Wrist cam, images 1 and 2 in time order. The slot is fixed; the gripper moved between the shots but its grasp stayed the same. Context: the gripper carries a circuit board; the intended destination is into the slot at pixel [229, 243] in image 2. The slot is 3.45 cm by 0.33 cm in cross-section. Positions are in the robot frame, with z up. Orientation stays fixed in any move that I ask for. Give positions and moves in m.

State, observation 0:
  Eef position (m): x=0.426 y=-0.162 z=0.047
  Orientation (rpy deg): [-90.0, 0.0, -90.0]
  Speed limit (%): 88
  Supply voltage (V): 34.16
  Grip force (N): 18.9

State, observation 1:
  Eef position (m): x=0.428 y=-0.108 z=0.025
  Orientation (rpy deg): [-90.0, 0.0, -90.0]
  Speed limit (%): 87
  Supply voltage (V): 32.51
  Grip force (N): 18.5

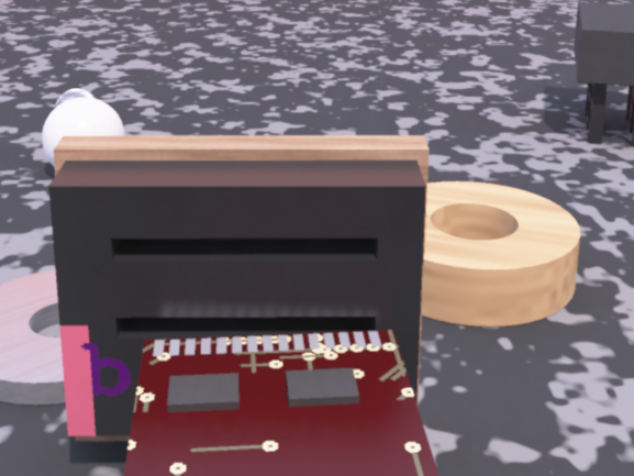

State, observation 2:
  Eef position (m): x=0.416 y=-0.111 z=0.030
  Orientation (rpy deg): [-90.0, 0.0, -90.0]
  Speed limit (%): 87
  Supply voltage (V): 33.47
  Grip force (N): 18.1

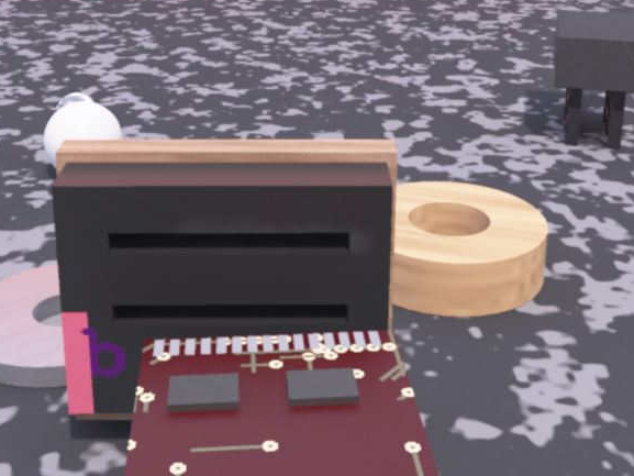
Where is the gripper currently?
x=0.416 y=-0.111 z=0.030
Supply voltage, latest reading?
33.47 V
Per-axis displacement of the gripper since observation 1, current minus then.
x=-0.012 y=-0.003 z=0.005
